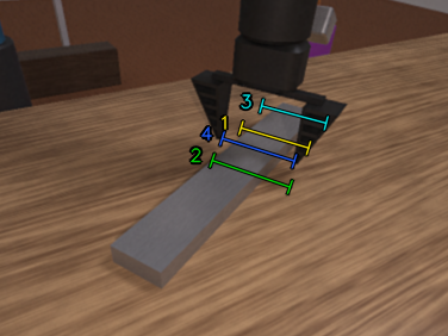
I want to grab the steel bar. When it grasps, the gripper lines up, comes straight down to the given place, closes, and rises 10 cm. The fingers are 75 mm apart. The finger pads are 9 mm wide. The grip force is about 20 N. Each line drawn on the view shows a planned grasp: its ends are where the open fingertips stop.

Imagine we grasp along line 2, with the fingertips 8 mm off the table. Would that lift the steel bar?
Yes.
